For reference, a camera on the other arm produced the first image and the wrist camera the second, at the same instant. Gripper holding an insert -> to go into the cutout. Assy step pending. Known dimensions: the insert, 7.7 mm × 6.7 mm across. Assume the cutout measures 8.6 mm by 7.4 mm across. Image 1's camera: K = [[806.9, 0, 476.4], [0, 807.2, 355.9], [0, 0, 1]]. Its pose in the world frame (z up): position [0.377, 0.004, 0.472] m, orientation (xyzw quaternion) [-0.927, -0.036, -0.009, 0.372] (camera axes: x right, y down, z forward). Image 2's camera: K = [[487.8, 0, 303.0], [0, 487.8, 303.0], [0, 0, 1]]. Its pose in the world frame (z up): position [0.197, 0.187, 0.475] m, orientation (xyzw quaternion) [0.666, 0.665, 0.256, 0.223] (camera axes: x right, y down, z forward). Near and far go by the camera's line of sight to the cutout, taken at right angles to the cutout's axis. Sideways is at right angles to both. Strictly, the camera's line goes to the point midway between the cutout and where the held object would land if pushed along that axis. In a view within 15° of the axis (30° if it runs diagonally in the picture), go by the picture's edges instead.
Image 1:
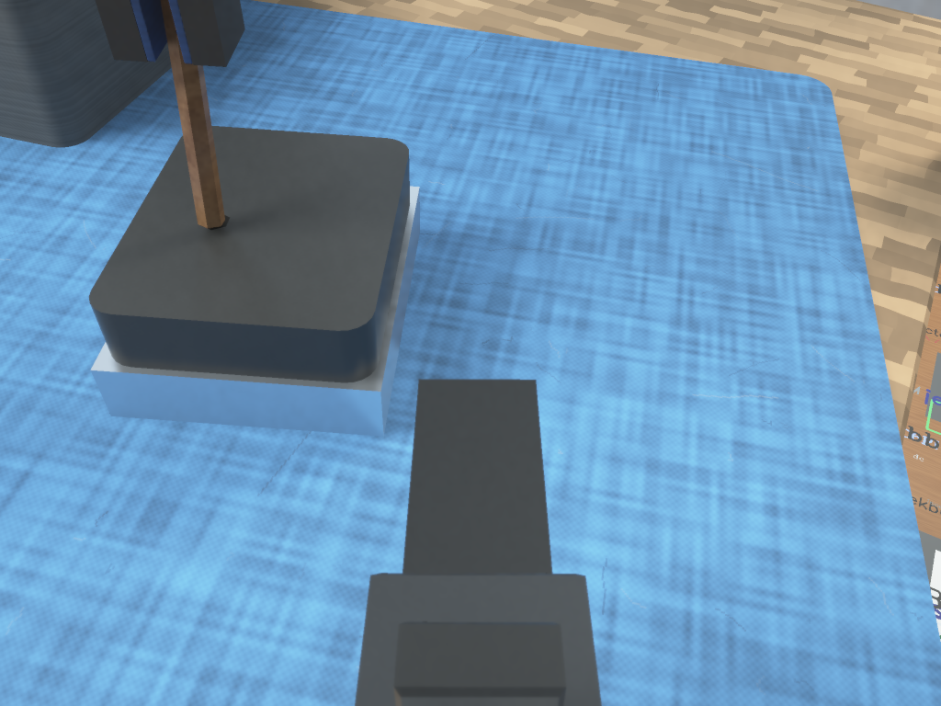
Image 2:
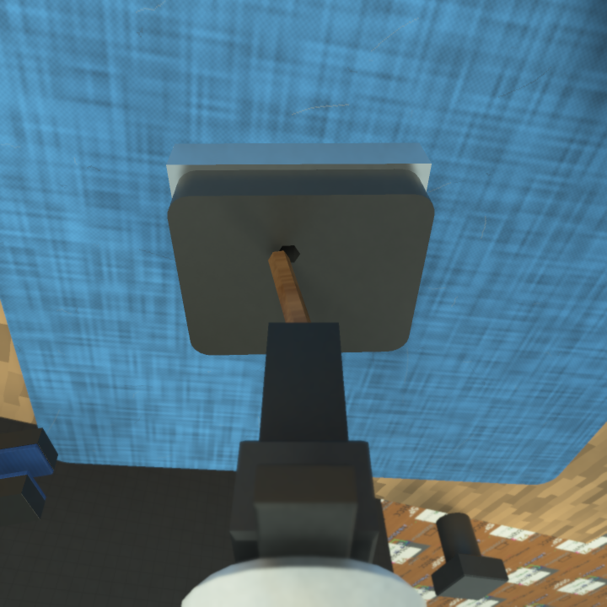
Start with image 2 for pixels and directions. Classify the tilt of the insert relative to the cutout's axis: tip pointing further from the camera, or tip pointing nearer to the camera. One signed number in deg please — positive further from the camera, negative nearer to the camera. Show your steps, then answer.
Tip at [278, 258]
30 mm back along its center line: [295, 311]
If it were straight, that would be at [279, 312]
The difference has a component of 0.4 px further from the camera
At about 2.42 px/mm, that's 0.4 / 2.42 = 0.2 mm
Its tail end leans asin(0.2 / 30) = 0° that way
Answer: 0
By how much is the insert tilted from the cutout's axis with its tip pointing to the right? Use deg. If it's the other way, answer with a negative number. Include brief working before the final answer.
Tip at [278, 258]
30 mm back along its center line: [295, 311]
If it were straight, that would be at [279, 312]
The difference has a component of 16.1 px to the right
At about 3.19 px/mm, that's 16.1 / 3.19 = 5.0 mm
Its tail end leans asin(5.0 / 30) = 10° that way, so its tip points to the left
Answer: -10
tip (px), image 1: [211, 223]
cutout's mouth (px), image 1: [215, 221]
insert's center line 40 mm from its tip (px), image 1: [189, 82]
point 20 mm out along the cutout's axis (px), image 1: [201, 161]
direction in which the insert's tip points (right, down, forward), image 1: [-0.06, 0.80, 0.60]
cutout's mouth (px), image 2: [288, 254]
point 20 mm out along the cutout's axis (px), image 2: [289, 287]
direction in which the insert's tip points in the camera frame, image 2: [-0.21, -0.63, 0.75]
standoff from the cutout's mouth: 2.1 mm
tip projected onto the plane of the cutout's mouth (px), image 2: [278, 255]
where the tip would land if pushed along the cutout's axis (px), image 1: [213, 228]
